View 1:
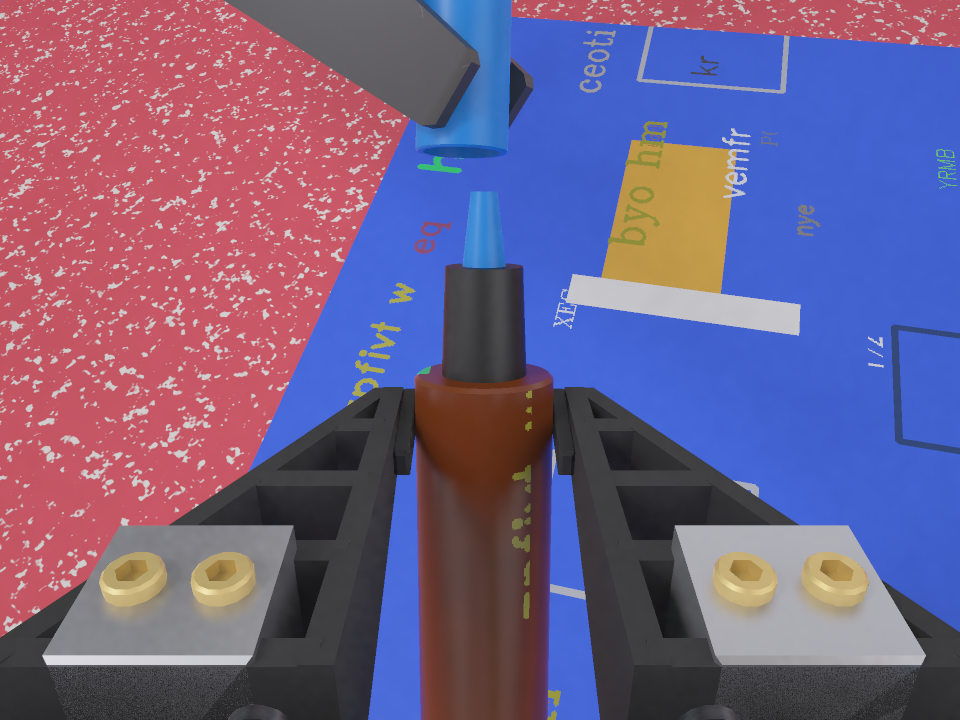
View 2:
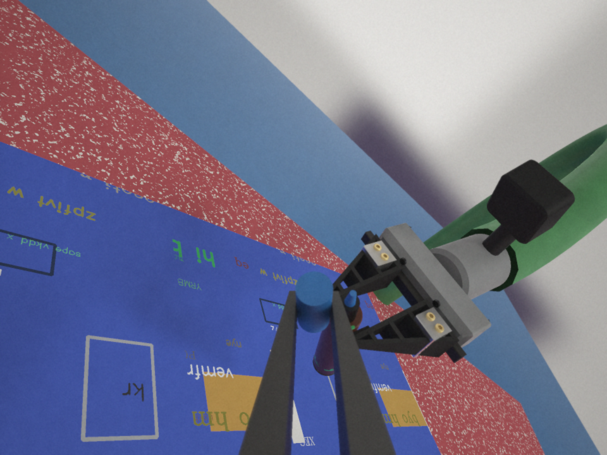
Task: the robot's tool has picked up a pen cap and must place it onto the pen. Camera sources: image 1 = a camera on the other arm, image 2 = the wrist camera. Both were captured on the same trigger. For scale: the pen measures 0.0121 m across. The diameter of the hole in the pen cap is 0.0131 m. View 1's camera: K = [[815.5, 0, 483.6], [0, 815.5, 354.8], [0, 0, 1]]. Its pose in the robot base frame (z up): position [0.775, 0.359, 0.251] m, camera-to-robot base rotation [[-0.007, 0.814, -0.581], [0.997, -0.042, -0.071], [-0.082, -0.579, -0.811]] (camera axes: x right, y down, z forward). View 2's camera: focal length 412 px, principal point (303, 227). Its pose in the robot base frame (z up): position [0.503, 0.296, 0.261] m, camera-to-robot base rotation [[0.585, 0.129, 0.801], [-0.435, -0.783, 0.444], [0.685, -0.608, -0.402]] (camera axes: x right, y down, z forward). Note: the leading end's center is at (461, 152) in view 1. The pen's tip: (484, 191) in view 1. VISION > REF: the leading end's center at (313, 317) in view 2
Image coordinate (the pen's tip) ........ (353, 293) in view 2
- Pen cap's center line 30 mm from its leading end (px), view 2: (314, 290)
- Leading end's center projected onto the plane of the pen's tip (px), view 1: (461, 191)
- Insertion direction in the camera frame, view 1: [0.00, 0.98, 0.20]
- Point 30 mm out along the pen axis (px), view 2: (364, 263)
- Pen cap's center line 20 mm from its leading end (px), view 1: (464, 28)
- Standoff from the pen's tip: 0.64 cm

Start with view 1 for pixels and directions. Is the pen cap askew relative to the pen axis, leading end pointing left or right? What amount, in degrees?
Left, 1°

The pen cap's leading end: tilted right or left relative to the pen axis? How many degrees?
Left, 1°
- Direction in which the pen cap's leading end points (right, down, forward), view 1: [-0.02, 0.99, 0.11]

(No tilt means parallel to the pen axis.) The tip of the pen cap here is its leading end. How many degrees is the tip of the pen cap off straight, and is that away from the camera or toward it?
5°, toward the camera

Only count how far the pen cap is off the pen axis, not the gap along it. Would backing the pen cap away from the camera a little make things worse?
Yes

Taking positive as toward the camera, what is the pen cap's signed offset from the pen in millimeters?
-26.6 mm

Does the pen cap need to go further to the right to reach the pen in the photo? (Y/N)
Y

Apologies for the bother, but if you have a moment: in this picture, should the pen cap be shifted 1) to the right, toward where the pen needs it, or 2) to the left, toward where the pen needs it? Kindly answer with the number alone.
1
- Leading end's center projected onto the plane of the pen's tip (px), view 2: (312, 322)
